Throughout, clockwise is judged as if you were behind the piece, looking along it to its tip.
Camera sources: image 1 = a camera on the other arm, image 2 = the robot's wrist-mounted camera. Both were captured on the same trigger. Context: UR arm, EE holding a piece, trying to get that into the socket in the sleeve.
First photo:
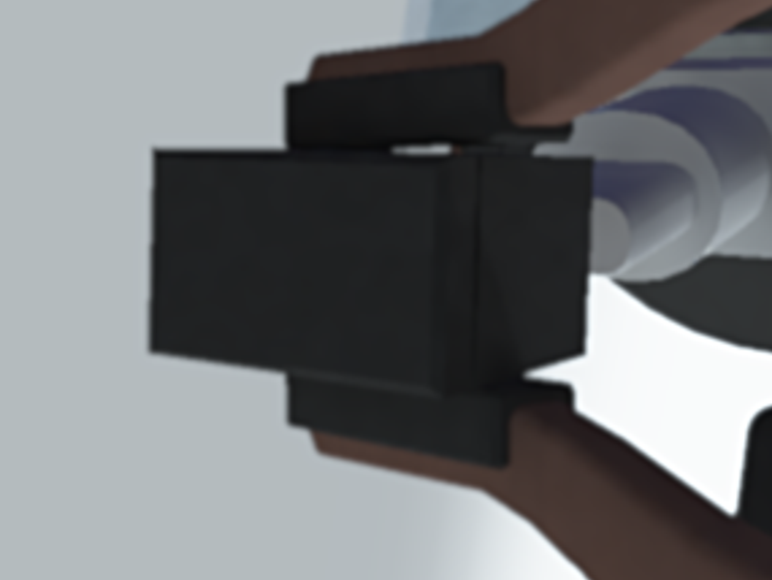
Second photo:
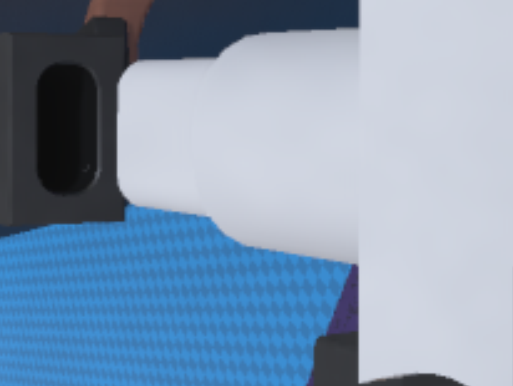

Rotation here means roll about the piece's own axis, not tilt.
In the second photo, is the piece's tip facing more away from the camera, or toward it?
Away
